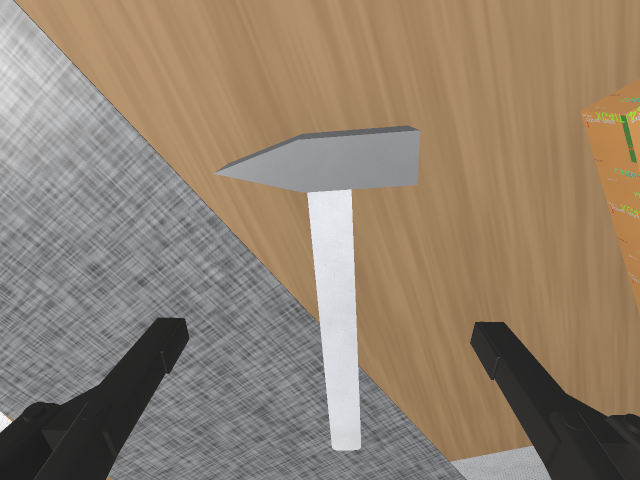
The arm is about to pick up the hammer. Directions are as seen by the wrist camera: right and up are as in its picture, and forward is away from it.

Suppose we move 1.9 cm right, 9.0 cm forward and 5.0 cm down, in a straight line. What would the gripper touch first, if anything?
Nothing

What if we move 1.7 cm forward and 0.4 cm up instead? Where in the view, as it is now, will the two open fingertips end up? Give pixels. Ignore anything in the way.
(203, 308) and (453, 311)

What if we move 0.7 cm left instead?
(168, 328) and (452, 332)
